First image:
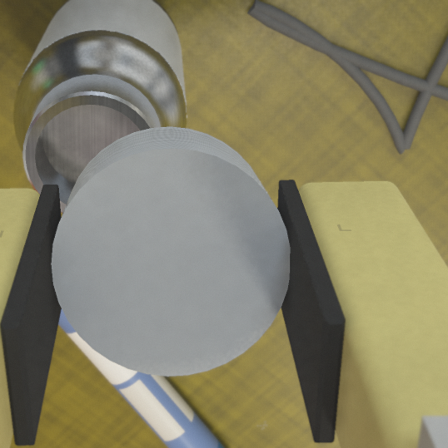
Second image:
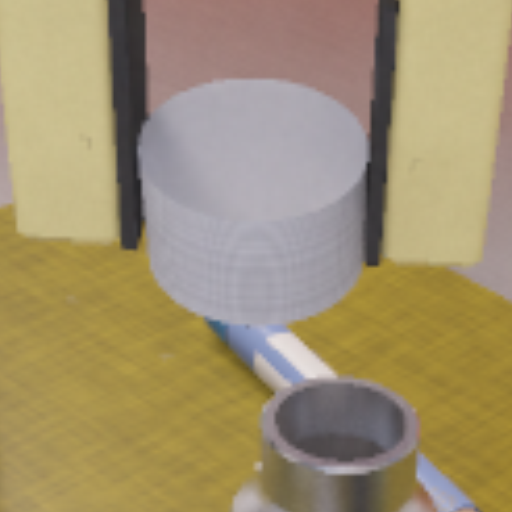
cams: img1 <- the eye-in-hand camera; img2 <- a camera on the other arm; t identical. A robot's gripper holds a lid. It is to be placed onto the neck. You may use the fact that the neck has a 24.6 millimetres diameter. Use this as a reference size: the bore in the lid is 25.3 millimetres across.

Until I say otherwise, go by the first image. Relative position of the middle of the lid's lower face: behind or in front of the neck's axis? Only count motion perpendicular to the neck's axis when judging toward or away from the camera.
in front
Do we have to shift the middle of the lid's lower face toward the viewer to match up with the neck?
no
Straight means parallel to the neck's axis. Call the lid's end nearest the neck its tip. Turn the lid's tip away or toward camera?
toward
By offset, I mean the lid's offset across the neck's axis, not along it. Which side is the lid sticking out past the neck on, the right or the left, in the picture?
right
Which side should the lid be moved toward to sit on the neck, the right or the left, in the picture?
left
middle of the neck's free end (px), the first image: x=92, y=159
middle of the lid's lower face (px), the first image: x=167, y=228
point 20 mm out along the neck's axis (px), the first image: x=82, y=207
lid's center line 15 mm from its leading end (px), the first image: x=170, y=259
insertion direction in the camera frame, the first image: [0.02, -0.44, 0.90]
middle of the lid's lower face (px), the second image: x=257, y=252
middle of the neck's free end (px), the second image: x=341, y=420
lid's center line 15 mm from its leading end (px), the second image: x=254, y=164
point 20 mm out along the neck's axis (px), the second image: x=347, y=308
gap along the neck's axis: 0.0282 m
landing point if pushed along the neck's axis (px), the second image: x=255, y=417
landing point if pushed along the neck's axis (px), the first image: x=166, y=156
